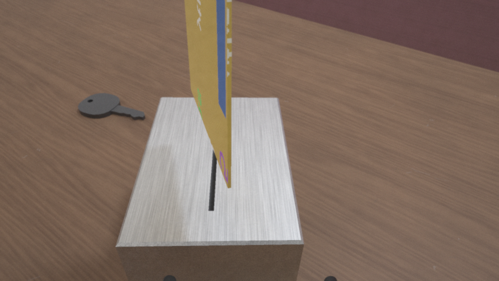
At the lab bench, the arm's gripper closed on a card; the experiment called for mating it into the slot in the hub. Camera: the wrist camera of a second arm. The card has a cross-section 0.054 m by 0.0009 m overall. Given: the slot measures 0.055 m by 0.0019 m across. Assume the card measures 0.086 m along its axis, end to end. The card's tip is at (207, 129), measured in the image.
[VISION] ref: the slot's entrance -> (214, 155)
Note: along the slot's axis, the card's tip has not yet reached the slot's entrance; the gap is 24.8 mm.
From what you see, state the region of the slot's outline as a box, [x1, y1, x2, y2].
[208, 114, 219, 209]

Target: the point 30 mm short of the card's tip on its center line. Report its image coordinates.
(202, 33)

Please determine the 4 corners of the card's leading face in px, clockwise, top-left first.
(191, 91), (194, 91), (229, 184), (226, 185)

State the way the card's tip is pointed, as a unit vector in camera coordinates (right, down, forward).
[-0.03, 0.81, 0.58]

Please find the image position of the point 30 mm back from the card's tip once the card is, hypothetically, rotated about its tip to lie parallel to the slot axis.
(201, 36)

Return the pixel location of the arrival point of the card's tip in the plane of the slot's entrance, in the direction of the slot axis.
(210, 185)

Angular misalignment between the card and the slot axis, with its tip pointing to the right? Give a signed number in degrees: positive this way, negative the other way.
-1

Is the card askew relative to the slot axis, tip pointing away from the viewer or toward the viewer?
Toward

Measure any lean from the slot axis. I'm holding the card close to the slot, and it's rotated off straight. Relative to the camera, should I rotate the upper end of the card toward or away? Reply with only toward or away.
toward

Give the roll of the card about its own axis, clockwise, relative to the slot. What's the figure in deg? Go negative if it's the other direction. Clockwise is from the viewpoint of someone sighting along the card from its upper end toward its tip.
-15

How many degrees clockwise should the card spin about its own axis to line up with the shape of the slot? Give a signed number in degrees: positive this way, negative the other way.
15

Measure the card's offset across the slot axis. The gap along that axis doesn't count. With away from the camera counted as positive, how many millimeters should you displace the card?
15.9 mm

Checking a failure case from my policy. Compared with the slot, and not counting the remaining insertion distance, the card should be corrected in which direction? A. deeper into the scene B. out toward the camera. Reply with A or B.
A

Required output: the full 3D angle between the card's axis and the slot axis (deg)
4°
